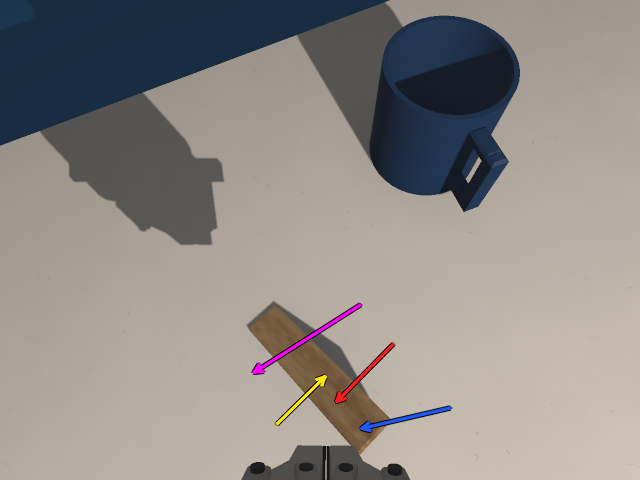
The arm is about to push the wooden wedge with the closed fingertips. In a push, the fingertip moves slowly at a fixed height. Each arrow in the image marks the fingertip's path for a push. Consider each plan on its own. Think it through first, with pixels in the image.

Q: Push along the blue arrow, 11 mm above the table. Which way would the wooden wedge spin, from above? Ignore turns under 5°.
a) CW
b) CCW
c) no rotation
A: Center of mass: (329, 389)
Path: (449, 408) to (361, 428)
Looking along the push, its line passes 26 mm left of the center of mass.
Pushing on the left turns it clockwise.
Answer: a

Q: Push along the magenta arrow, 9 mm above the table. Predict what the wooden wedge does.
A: Center of mass: (329, 389)
Path: (360, 305) to (254, 372)
Looking along the push, its line passes 35 mm right of the center of mass.
Pushing on the right turns it counterclockwise.
Answer: It slides, and turns counterclockwise by about 55° (seen from above).
